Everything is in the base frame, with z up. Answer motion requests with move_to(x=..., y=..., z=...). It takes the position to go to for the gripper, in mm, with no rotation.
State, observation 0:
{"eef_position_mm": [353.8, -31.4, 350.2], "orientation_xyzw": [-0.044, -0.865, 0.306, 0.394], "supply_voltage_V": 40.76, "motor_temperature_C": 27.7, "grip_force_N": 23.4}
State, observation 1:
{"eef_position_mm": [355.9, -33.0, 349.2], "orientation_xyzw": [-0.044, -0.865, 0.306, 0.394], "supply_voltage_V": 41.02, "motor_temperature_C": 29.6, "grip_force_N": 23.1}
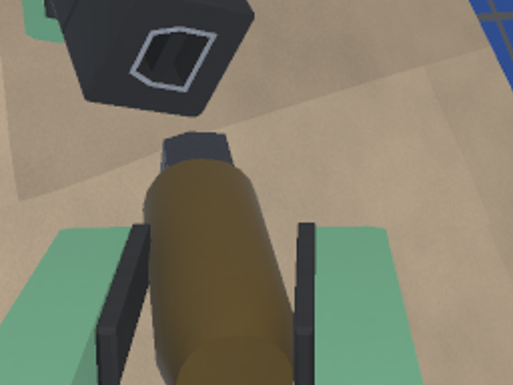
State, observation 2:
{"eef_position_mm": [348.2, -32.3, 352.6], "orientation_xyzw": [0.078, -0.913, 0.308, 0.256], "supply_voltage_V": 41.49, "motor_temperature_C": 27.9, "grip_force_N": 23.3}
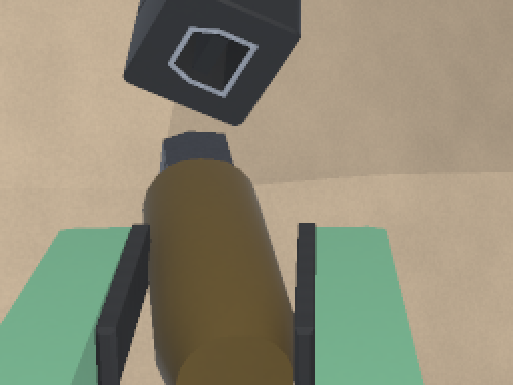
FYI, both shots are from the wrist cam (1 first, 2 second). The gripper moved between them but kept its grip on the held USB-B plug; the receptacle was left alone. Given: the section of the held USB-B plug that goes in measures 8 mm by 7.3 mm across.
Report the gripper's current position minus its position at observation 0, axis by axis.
[-5.6, -0.9, 2.4]
